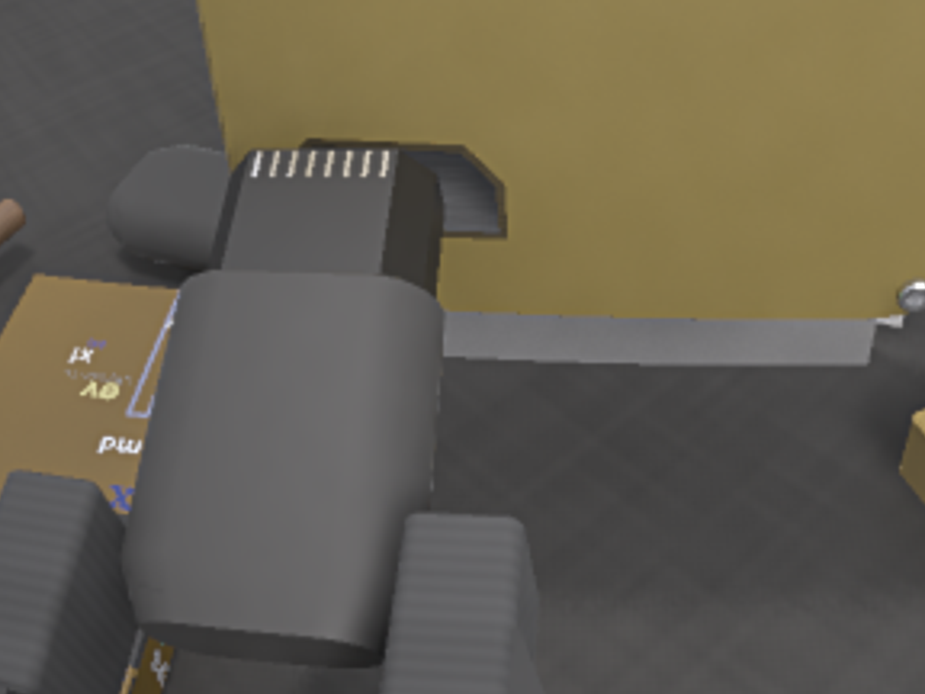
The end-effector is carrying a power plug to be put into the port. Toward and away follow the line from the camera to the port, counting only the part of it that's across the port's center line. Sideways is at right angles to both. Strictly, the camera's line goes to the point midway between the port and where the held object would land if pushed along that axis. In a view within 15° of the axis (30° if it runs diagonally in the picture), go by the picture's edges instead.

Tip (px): [334, 178]
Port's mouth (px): [390, 189]
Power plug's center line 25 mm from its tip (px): [298, 379]
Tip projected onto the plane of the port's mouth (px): [339, 162]
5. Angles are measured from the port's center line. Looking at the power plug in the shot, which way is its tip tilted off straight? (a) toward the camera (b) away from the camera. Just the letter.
a
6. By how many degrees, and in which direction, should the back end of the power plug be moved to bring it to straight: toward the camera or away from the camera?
13°, toward the camera
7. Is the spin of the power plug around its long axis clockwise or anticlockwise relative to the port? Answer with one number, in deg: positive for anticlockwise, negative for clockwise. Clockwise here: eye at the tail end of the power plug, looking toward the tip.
2
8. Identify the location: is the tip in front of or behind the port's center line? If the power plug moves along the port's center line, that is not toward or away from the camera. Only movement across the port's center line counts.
In front
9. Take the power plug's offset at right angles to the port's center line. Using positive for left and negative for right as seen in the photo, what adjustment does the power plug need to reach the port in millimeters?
-6.3 mm
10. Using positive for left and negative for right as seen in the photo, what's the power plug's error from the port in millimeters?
+6.3 mm
